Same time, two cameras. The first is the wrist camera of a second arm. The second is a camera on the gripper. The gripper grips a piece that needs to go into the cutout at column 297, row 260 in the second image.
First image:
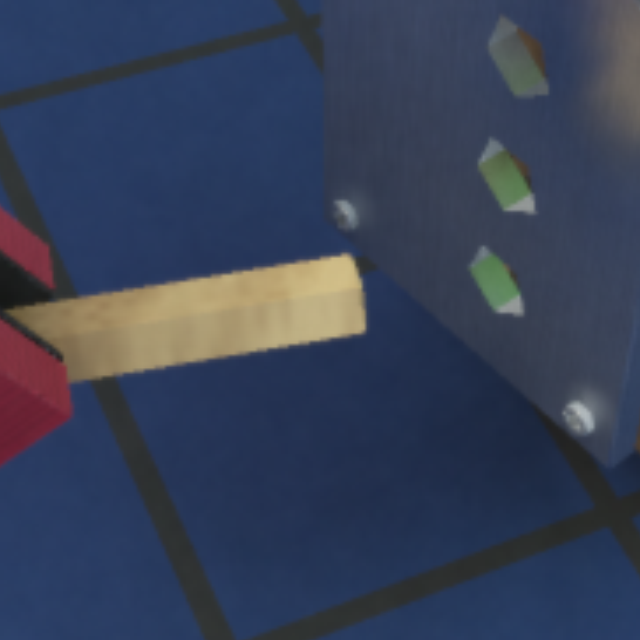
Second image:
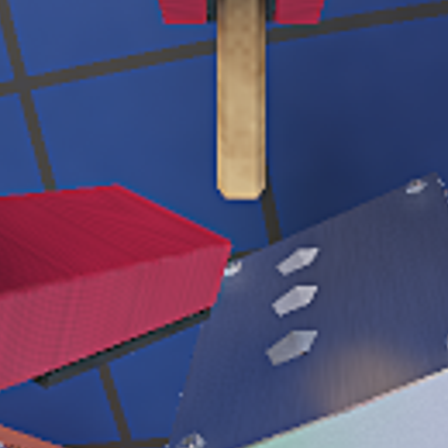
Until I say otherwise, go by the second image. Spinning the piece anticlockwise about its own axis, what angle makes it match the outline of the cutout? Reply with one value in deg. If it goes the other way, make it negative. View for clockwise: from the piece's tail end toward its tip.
-5

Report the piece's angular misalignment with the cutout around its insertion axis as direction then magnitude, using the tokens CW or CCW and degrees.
CCW 5

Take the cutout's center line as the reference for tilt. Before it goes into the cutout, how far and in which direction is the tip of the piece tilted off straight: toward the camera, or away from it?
6° away from the camera

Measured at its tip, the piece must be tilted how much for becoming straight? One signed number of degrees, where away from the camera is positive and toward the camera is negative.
-6°

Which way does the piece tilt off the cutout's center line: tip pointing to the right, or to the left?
left

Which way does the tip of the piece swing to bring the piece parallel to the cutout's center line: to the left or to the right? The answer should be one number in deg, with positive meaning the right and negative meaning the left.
27

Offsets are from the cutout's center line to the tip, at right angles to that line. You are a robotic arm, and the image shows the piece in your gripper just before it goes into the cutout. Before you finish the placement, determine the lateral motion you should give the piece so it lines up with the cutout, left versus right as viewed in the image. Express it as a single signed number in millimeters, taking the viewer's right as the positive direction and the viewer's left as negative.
+3.5 mm

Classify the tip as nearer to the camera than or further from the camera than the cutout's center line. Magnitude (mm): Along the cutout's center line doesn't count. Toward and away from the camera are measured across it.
nearer, 13.5 mm

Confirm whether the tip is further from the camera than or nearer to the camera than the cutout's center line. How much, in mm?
nearer, 13.5 mm
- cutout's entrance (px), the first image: [496, 283]
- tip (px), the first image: [358, 295]
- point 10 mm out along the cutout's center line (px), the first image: [436, 321]
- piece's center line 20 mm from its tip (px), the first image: [179, 325]
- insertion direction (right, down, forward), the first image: [0.73, -0.48, 0.49]
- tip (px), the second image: [241, 192]
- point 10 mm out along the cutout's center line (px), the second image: [276, 220]
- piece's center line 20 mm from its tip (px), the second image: [241, 88]
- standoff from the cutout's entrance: 22.6 mm
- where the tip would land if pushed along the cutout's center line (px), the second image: [294, 290]
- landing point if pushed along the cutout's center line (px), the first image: [506, 204]

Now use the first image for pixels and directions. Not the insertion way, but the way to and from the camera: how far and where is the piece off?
11.8 mm too close to the camera

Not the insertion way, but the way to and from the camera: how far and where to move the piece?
11.8 mm farther from the camera
